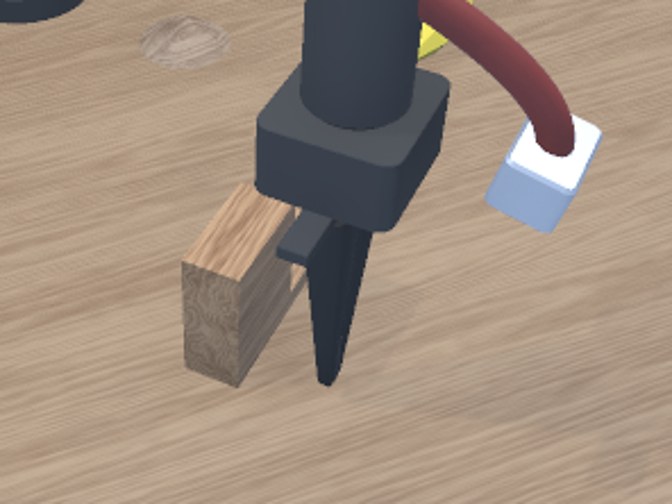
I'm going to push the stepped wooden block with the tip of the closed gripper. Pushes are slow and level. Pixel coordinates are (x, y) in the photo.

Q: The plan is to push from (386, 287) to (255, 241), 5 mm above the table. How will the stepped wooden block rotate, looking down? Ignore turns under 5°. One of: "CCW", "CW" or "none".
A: CCW
